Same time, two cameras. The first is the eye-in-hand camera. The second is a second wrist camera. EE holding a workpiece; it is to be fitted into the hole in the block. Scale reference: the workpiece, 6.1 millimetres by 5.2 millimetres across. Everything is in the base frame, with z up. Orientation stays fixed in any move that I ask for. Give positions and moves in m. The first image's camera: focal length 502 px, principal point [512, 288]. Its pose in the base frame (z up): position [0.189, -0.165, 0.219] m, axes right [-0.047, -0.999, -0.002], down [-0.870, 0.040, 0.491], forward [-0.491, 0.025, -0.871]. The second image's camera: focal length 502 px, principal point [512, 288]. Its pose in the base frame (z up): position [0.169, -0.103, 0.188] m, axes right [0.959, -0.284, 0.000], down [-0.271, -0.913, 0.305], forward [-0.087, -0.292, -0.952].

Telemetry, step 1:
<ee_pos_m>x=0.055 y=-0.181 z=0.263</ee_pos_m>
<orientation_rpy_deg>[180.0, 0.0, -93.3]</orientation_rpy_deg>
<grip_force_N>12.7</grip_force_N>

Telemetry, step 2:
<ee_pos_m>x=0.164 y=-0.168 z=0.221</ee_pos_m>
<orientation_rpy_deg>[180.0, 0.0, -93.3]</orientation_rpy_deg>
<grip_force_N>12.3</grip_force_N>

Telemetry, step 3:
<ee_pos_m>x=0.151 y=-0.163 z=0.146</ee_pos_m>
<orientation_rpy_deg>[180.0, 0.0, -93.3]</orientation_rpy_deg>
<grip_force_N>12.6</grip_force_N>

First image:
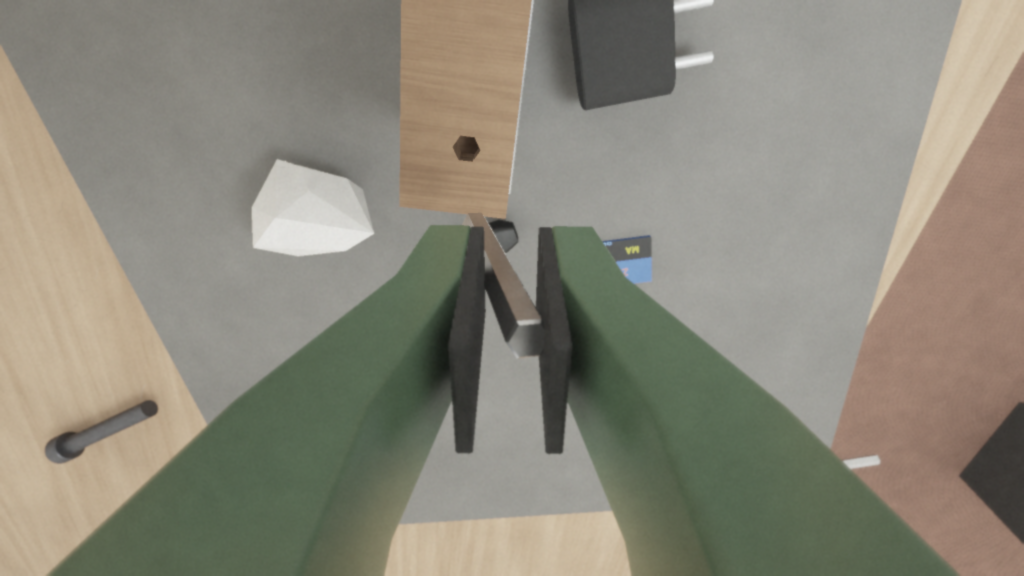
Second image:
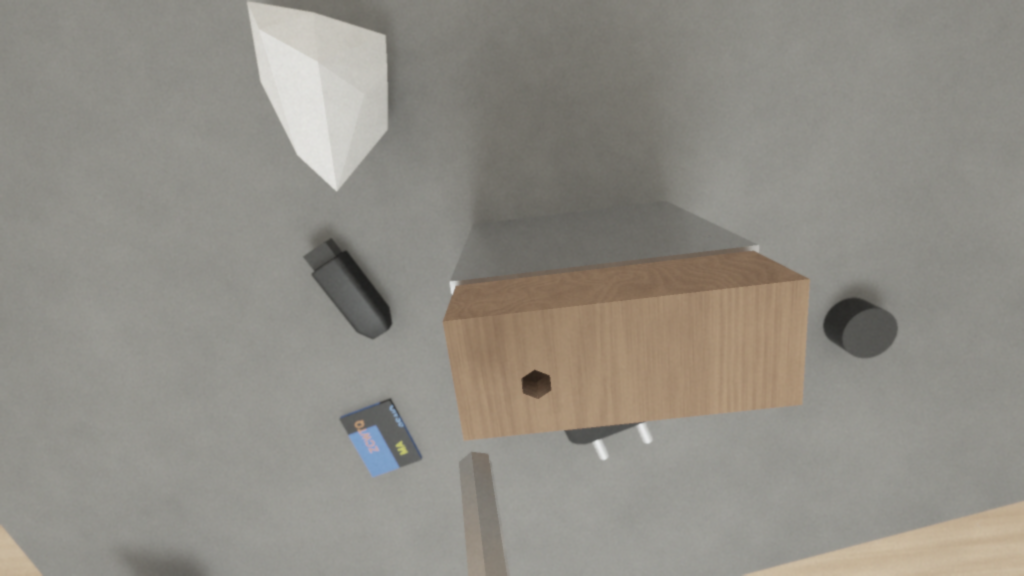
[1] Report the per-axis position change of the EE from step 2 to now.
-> x=-0.013 y=0.005 z=-0.075

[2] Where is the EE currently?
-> x=0.151 y=-0.163 z=0.146
